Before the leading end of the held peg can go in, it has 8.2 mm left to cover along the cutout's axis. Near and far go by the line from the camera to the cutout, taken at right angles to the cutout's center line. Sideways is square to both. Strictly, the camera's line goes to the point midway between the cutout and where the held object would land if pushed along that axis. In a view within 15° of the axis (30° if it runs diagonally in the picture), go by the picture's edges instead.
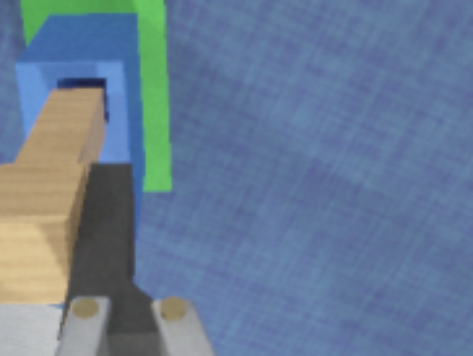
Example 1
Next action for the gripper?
It's lined up and straight, so push it straight in.

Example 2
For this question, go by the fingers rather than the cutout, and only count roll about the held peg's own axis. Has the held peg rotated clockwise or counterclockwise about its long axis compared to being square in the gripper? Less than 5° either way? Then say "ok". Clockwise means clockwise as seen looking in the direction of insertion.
ok

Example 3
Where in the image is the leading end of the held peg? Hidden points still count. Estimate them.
(79, 111)

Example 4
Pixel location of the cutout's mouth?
(83, 101)

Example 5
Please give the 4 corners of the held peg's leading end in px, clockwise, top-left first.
(56, 91), (99, 90), (102, 130), (60, 131)

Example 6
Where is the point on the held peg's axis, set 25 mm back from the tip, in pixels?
(66, 144)

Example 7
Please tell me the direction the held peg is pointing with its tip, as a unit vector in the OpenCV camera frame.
[-0.02, -0.45, 0.89]

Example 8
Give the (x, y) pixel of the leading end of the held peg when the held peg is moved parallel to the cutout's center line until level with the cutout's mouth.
(83, 101)

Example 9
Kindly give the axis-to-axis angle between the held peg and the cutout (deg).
0
